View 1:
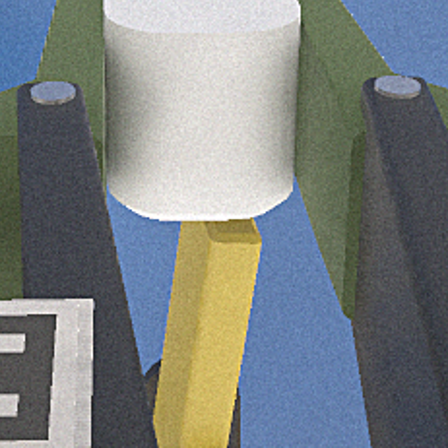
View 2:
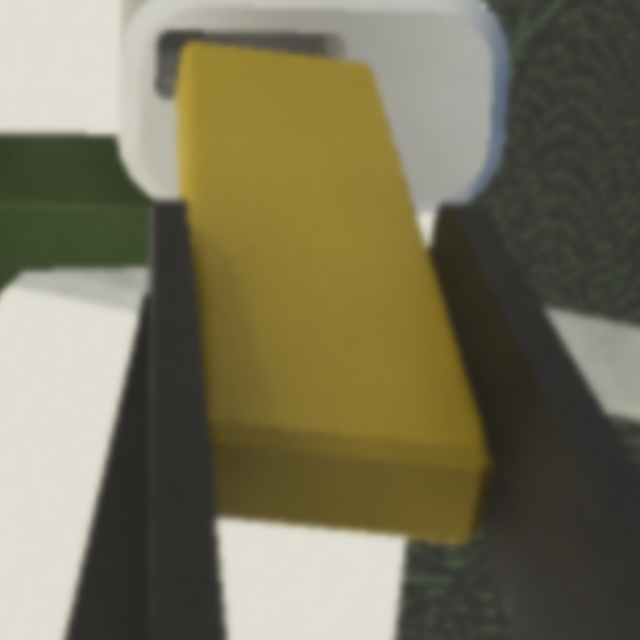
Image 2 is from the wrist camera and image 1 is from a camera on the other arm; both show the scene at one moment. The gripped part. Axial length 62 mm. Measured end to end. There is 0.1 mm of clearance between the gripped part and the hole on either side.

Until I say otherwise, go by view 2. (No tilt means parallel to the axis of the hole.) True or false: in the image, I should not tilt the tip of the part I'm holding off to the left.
False
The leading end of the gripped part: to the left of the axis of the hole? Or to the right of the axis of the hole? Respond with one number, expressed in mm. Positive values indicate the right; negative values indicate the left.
2
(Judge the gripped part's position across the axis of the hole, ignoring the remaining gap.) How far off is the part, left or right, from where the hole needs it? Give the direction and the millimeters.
2 mm right
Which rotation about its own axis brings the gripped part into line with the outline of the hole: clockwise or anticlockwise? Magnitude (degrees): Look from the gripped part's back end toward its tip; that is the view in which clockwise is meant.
anticlockwise, 6°
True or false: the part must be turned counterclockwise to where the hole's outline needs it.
True
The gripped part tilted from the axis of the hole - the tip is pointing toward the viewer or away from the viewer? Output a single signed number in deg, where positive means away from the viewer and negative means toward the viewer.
-7
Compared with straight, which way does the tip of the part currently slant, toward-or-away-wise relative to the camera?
Toward the camera
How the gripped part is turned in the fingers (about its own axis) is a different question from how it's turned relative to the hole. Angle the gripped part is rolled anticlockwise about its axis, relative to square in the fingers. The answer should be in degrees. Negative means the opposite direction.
-6
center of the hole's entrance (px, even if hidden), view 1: (225, 175)
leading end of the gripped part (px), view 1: (224, 199)
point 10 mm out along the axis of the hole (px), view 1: (224, 238)
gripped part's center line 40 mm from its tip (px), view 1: (188, 429)
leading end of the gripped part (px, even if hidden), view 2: (274, 82)
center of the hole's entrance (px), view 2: (250, 67)
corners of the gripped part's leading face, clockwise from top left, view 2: (191, 46), (364, 67), (355, 116), (183, 96)
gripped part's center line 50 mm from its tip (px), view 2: (324, 384)
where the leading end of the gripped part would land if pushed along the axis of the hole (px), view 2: (269, 66)
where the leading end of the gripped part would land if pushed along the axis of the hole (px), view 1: (224, 168)
